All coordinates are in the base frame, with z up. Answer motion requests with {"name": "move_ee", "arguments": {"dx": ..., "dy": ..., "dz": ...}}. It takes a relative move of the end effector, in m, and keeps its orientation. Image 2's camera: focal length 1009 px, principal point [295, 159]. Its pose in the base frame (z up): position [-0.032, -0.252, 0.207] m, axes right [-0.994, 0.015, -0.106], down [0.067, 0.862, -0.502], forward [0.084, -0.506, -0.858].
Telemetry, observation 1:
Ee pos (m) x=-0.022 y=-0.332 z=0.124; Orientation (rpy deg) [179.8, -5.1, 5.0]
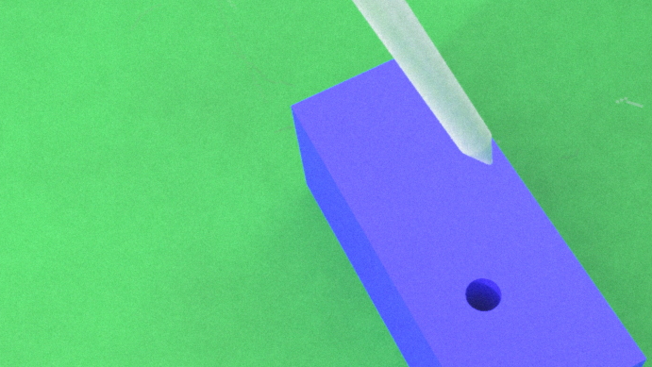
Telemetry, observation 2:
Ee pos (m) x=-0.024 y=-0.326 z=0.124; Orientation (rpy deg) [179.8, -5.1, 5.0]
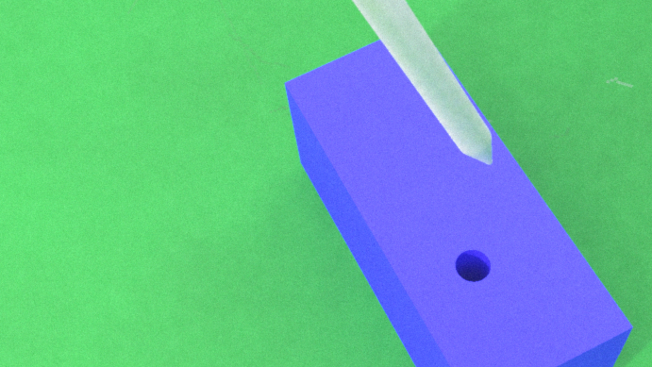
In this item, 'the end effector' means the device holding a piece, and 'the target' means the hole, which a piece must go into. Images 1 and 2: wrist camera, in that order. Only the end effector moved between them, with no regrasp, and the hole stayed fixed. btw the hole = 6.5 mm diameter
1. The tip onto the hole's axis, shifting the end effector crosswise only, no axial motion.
{"name": "move_ee", "arguments": {"dx": 0.001, "dy": -0.001, "dz": 0.000}}

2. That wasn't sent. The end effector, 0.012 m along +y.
{"name": "move_ee", "arguments": {"dx": 0.000, "dy": 0.012, "dz": 0.000}}

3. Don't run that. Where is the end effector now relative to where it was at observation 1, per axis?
x=-0.002 y=0.006 z=0.000
